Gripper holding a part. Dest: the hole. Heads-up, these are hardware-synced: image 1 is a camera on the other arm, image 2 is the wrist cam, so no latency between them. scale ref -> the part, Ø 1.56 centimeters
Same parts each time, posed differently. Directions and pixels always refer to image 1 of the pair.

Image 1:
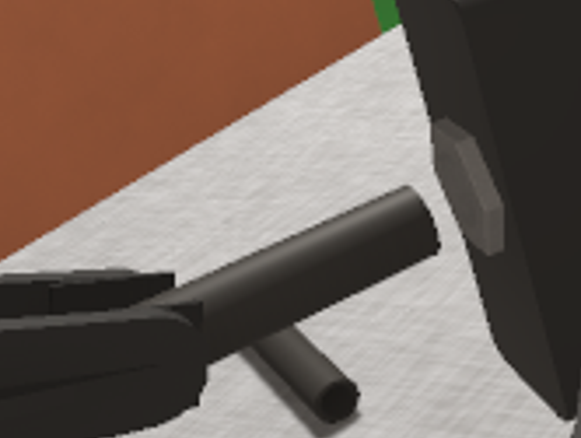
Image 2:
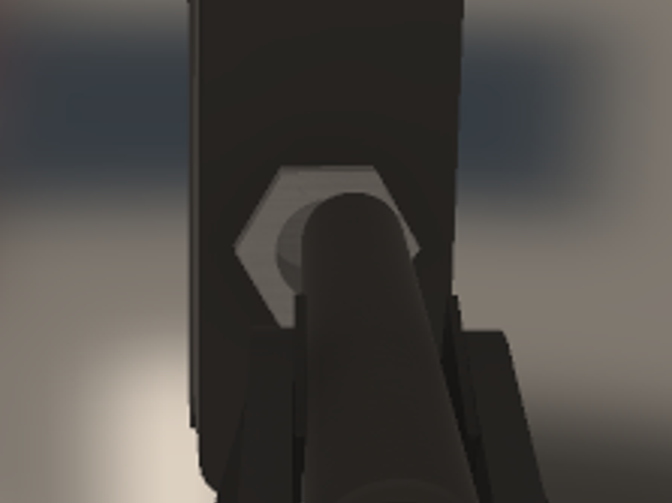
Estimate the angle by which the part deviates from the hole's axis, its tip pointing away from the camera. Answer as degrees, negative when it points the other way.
+6
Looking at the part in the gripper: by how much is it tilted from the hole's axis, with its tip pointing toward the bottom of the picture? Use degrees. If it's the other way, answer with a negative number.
-3
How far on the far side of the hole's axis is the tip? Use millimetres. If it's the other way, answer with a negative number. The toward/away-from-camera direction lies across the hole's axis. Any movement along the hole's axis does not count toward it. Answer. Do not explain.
+3.9
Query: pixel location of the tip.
[420, 220]
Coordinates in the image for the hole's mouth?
[457, 190]
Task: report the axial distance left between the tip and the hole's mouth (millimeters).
8.4

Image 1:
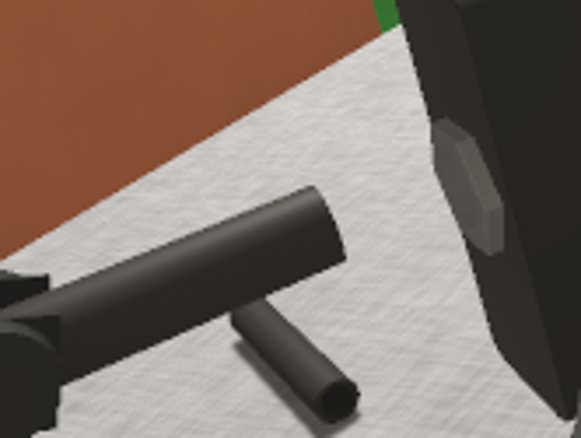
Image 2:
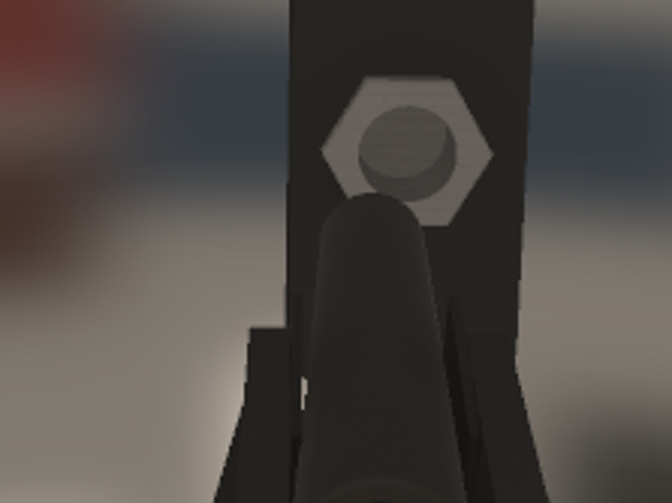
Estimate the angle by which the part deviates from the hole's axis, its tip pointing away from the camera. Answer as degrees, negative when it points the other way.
+3
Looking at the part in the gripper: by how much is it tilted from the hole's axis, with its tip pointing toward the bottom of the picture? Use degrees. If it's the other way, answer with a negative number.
-1
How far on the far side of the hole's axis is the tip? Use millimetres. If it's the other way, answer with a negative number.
-9.7
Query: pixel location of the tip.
[327, 223]
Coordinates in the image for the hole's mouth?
[457, 190]
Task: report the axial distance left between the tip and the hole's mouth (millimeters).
27.3

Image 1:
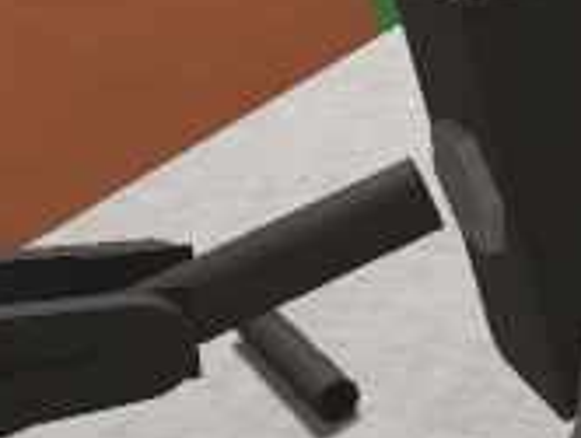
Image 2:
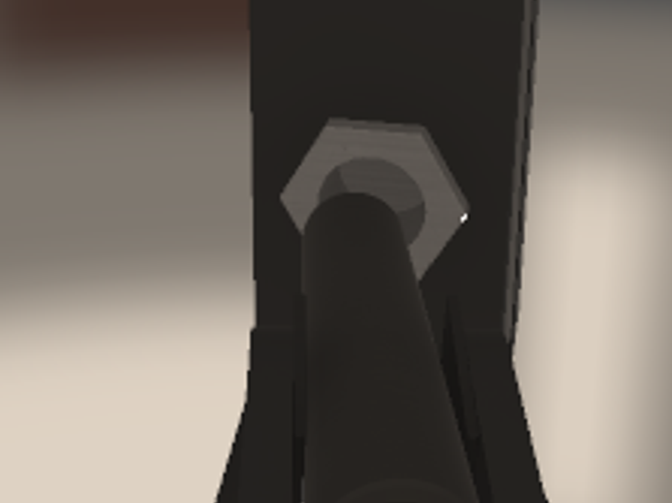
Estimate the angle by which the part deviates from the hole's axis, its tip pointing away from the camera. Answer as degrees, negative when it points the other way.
-16
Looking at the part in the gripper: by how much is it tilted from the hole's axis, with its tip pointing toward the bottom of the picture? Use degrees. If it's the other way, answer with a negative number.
-4
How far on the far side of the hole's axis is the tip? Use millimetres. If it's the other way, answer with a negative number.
-2.6
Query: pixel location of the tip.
[427, 192]
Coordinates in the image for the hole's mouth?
[457, 190]
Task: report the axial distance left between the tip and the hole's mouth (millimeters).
6.5
